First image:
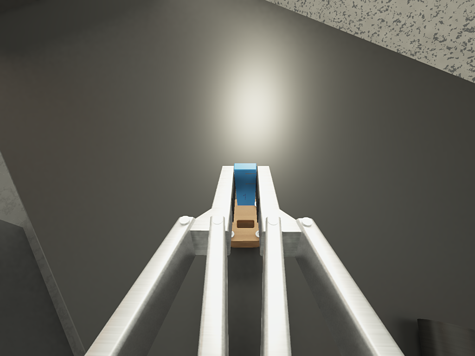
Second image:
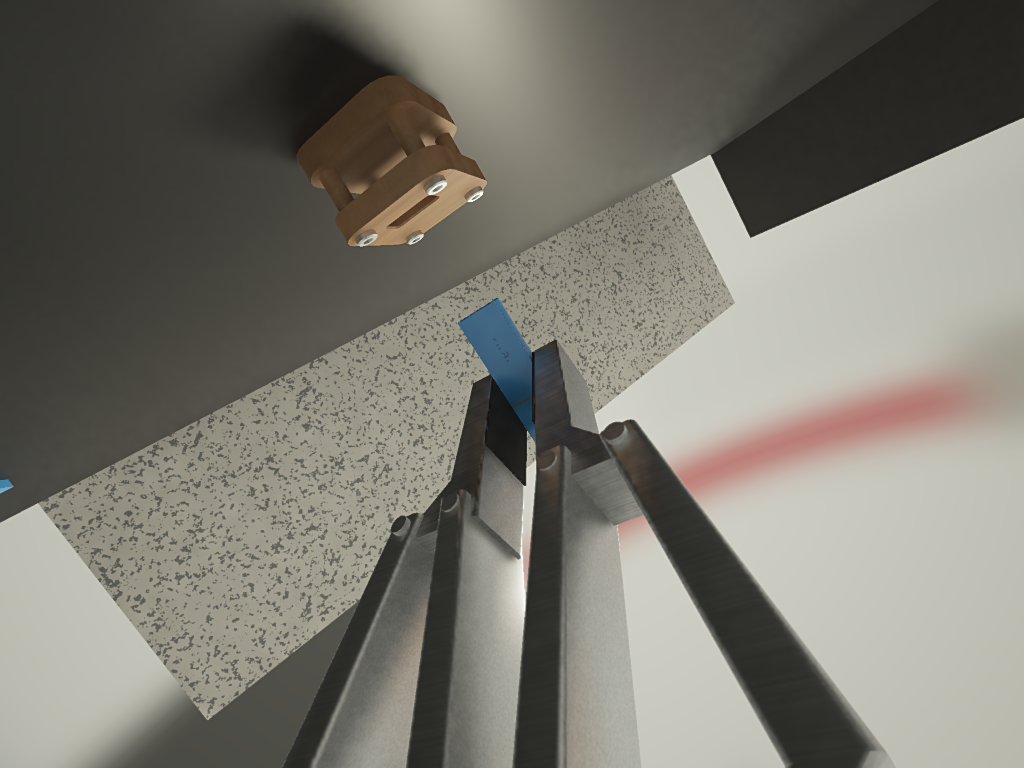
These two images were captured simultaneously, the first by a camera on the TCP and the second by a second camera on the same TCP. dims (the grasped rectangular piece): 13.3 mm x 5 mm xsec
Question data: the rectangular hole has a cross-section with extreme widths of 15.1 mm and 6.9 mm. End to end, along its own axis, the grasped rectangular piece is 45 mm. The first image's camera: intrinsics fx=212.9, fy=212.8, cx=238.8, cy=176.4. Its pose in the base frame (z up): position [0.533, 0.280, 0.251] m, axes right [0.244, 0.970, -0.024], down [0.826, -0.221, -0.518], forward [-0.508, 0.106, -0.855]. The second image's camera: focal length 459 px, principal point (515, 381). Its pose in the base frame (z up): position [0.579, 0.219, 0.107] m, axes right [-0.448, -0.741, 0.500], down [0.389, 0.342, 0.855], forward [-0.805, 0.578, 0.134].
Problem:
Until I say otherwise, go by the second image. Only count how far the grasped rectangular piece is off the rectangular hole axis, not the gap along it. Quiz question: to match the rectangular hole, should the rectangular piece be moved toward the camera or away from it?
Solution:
Toward it
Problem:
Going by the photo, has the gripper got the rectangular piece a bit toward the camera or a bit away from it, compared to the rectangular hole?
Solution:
A bit away from the camera, 6.1 mm.
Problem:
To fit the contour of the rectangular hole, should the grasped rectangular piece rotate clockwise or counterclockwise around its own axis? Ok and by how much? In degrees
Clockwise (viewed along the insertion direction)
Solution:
counterclockwise, 1.3°
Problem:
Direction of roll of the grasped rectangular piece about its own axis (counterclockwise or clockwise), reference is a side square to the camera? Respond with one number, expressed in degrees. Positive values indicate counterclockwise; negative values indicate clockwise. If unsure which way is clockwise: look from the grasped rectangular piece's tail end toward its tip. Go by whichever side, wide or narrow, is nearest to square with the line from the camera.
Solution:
20.0
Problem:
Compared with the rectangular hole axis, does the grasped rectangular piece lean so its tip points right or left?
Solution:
left
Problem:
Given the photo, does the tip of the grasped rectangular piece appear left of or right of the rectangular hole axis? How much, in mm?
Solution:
right, 1.9 mm
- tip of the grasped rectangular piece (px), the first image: (246, 202)
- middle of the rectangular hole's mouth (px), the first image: (245, 224)
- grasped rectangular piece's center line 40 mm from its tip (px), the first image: (245, 171)
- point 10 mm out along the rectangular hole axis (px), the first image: (245, 220)
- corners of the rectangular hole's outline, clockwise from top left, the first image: (236, 220), (254, 220), (254, 227), (236, 227)
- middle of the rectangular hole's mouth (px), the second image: (412, 212)
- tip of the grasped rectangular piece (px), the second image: (477, 309)
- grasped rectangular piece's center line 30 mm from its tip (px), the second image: (531, 394)
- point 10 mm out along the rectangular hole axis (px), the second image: (432, 245)
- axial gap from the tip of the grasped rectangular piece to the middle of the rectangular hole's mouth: 30.7 mm
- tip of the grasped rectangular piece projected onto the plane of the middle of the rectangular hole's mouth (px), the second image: (421, 214)
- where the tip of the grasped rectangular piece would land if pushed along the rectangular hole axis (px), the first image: (246, 217)
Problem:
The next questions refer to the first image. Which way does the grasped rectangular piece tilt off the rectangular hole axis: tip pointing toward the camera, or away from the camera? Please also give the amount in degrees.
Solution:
toward, 4.1°
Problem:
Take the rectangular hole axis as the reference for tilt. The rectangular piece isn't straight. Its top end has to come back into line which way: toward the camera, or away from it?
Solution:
toward
